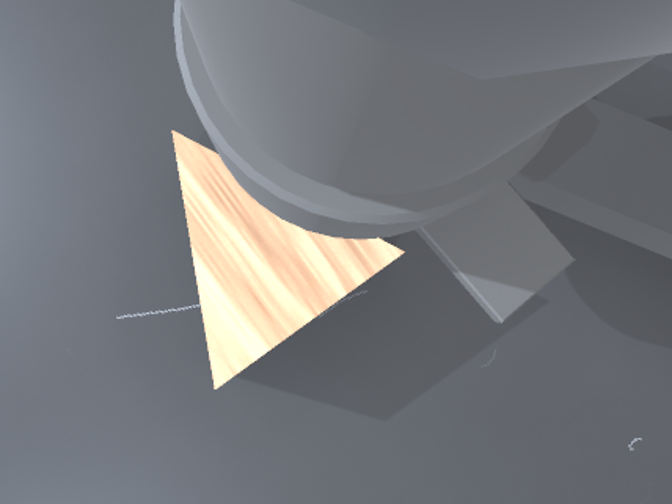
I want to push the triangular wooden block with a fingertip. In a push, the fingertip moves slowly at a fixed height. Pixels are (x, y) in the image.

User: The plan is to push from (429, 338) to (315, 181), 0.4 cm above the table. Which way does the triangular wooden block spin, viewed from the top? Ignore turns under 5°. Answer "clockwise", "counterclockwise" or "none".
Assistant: counterclockwise
